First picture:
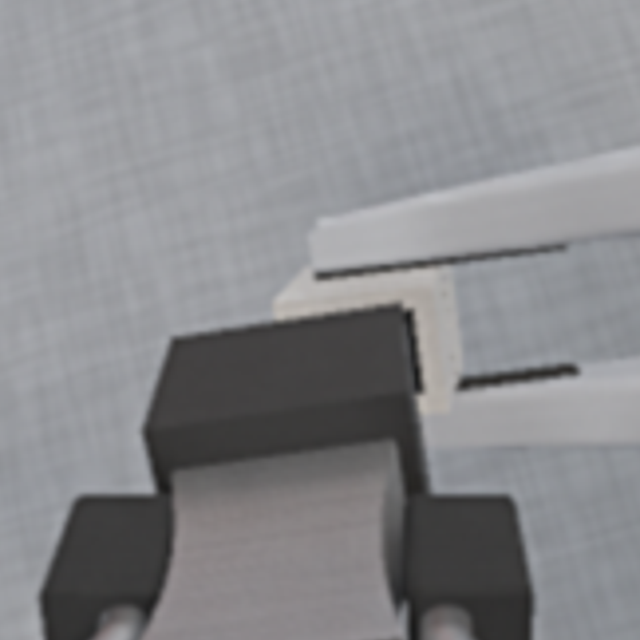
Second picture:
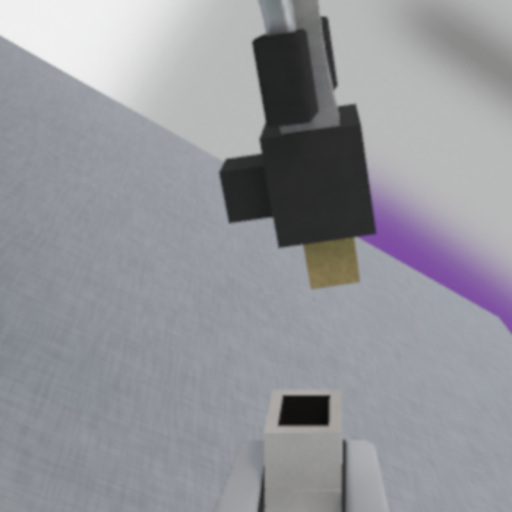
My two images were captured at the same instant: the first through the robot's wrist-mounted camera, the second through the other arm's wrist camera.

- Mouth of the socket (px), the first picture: (360, 357)
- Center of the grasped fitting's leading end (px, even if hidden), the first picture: (307, 368)
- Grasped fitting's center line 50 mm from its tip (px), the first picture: (285, 618)
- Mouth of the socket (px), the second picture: (305, 409)
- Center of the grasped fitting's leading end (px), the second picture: (335, 272)
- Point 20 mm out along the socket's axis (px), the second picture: (304, 321)
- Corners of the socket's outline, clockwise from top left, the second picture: (282, 394), (330, 394), (329, 426), (277, 426)
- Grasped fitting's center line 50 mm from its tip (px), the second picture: (297, 37)
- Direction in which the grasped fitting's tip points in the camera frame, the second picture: [0.14, 0.95, 0.26]
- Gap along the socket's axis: 30.8 mm
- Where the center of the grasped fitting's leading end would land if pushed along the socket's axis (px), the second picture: (335, 409)
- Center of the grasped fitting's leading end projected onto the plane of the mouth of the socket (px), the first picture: (351, 304)
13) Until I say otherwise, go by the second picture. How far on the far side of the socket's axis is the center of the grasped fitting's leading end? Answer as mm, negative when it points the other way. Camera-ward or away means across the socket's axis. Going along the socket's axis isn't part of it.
0.0
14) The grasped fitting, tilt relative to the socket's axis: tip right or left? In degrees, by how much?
Right, 8°
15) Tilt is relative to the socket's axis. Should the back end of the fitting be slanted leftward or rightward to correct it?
It should be slanted rightward.
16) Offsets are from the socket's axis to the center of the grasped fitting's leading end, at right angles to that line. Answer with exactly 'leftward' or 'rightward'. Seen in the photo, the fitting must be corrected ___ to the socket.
leftward
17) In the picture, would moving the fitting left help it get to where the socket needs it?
Yes
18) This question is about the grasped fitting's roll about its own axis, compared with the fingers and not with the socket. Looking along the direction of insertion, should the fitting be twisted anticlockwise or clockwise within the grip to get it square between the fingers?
clockwise
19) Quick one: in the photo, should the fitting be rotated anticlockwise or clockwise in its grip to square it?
It should be rotated clockwise in its grip.
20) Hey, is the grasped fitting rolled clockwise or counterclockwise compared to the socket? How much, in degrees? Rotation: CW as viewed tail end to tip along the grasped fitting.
Counterclockwise, 1°
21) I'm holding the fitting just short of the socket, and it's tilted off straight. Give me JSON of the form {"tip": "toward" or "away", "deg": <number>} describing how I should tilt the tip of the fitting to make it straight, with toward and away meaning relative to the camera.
{"tip": "toward", "deg": 7}
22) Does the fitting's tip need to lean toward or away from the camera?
It needs to lean toward the camera.
